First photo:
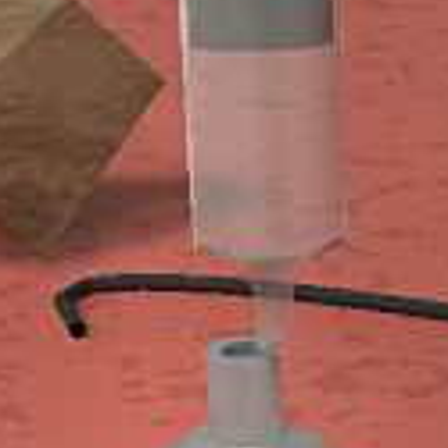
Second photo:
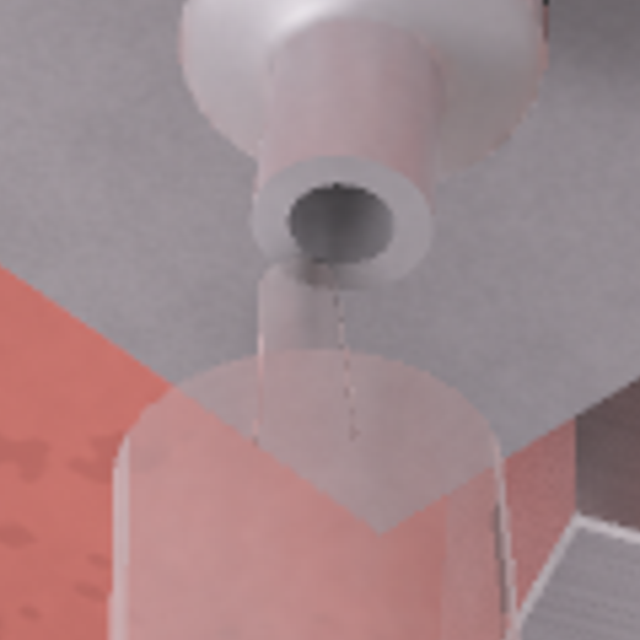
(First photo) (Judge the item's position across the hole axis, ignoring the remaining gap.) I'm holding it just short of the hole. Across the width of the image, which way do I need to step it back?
To the left.
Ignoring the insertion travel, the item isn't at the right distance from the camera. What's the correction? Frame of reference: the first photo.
Move it farther from the camera.
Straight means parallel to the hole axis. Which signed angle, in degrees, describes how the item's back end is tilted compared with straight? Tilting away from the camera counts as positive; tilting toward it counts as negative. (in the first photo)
+7°
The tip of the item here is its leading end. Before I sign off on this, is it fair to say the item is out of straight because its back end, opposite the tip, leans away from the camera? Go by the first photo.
Yes
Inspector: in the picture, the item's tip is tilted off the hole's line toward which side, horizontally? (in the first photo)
Left
